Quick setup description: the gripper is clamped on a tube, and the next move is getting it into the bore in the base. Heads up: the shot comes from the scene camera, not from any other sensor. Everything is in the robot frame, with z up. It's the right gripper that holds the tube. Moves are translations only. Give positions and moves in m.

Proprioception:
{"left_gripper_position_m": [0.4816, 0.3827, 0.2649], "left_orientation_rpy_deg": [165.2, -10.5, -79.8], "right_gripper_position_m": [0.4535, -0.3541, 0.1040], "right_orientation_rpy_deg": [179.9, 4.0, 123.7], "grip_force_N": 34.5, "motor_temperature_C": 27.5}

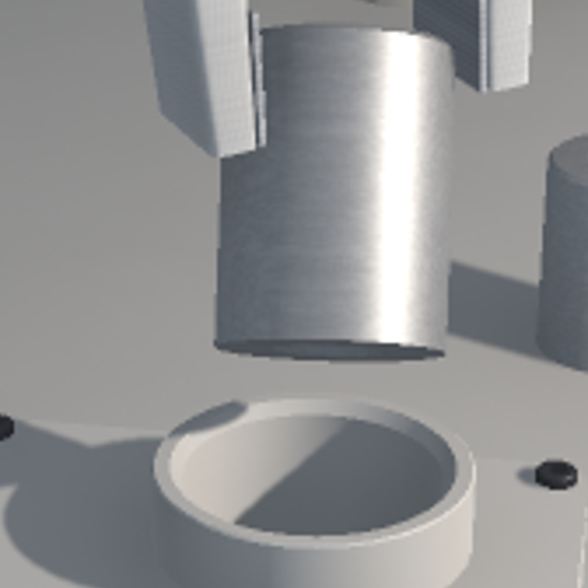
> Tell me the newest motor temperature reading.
27.5 C
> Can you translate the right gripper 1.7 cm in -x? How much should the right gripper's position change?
[-0.0170, 0.0000, 0.0000]
